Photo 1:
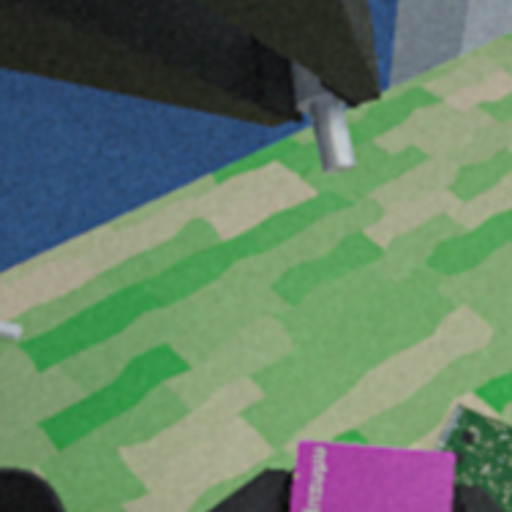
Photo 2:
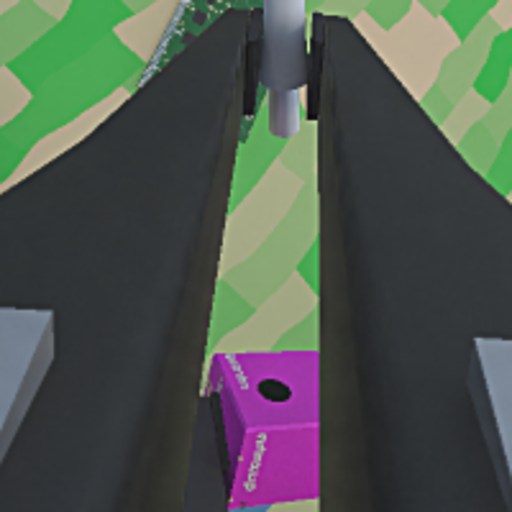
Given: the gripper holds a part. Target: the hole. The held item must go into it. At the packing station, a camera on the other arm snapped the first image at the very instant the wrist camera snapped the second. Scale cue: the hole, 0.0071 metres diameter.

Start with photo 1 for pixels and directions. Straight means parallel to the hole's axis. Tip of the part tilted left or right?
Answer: Right
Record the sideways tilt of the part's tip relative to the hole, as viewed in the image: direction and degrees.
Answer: Right, 19°
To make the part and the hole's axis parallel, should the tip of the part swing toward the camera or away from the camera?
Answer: Toward
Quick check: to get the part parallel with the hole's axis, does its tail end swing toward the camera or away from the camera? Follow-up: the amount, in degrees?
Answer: Away, 14°
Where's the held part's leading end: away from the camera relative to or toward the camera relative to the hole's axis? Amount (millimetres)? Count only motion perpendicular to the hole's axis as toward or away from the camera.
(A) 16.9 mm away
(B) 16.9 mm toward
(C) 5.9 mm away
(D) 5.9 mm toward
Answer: C
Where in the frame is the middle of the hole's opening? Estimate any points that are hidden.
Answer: (358,450)
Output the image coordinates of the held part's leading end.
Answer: (339,169)
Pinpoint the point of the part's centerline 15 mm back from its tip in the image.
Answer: (320,87)
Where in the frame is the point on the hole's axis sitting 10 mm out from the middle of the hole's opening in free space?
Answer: (363,393)
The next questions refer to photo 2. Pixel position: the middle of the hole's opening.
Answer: (274,390)
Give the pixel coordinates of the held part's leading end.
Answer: (283,128)
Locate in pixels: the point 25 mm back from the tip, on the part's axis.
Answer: (284,17)
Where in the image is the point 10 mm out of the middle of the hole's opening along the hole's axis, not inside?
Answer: (284,344)
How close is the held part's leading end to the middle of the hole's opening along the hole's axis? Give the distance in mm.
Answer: 52.8 mm
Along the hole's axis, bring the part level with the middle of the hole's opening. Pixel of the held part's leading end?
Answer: (228,374)
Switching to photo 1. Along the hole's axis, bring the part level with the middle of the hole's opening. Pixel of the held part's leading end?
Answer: (312,450)
